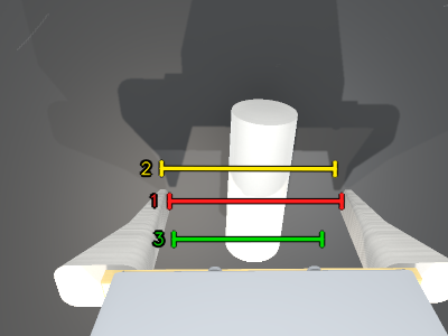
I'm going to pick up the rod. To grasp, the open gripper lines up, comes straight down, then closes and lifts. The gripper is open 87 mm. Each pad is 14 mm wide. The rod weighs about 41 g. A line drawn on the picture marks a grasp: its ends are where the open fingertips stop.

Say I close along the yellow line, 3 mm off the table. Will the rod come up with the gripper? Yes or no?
Yes
